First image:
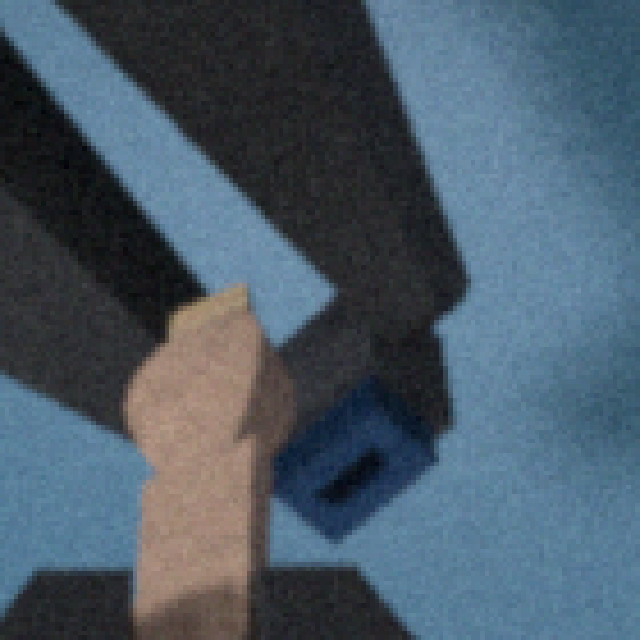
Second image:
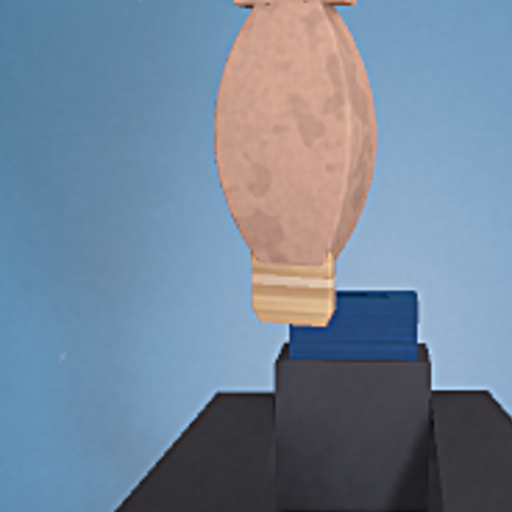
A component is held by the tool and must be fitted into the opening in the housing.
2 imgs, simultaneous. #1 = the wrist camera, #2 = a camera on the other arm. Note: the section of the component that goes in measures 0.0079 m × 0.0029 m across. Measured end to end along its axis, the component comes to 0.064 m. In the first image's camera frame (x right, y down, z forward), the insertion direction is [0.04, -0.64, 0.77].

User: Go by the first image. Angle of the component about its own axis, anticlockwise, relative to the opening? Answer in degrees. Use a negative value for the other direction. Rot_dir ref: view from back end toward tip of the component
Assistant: -19.6
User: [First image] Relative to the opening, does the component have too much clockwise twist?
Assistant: Yes.
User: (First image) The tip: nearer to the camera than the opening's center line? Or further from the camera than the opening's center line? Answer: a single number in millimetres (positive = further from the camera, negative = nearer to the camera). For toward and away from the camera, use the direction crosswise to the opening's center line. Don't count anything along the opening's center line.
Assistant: -19.5
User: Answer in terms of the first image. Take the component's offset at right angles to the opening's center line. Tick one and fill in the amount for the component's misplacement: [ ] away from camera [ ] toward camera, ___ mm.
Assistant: Toward camera, 19.5 mm
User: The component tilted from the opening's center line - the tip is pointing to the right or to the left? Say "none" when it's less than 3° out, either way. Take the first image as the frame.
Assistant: none
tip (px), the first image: (216, 307)
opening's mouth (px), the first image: (354, 479)
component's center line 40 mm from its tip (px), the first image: (202, 574)
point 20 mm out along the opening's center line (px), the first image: (362, 606)
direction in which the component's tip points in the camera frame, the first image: [0.04, -0.64, 0.77]
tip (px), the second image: (297, 322)
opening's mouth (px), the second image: (354, 295)
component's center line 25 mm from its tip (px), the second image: (295, 30)
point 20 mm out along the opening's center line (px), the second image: (355, 108)
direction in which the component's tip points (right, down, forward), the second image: [-0.01, 0.96, 0.28]
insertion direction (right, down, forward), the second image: [-0.01, 0.96, 0.28]
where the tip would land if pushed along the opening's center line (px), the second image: (297, 330)
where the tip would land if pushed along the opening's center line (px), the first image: (216, 303)
